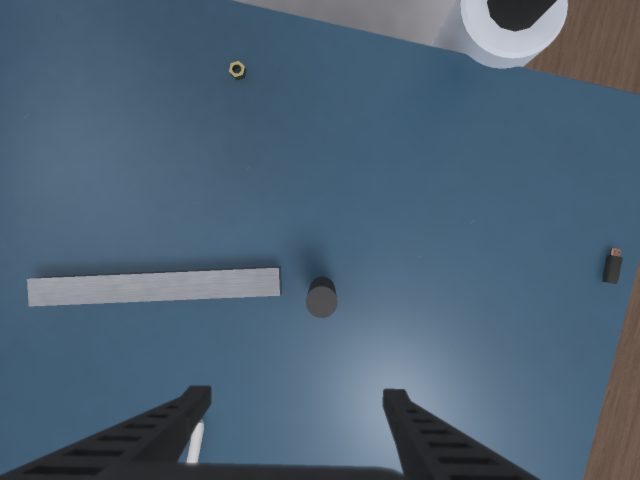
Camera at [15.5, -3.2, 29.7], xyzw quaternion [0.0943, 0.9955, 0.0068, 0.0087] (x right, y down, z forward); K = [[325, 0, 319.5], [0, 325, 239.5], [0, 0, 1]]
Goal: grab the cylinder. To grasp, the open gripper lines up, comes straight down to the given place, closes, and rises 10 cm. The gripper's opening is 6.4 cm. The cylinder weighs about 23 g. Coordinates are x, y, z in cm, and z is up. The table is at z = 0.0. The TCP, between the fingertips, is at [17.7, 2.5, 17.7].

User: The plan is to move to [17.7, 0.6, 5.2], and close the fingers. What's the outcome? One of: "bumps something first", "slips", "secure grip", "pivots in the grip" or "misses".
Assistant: slips
